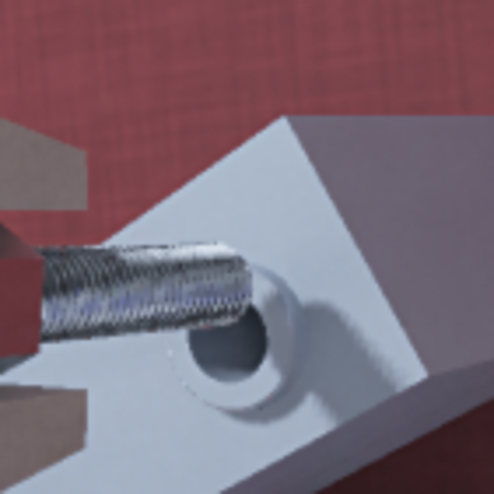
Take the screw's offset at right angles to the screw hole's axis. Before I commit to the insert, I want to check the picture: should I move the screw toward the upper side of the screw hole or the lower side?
Move it toward the lower side in the picture.
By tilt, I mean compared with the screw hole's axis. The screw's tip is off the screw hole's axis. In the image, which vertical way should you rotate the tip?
Up
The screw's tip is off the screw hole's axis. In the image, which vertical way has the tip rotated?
Down
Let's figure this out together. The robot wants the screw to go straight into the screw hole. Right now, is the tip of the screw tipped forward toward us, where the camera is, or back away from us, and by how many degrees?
Back away from us, 3 degrees.
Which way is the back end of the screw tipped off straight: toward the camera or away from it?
The back end is tipped toward the camera.
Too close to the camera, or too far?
Too close.
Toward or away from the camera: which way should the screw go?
Away from the camera
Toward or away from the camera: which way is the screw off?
Toward the camera
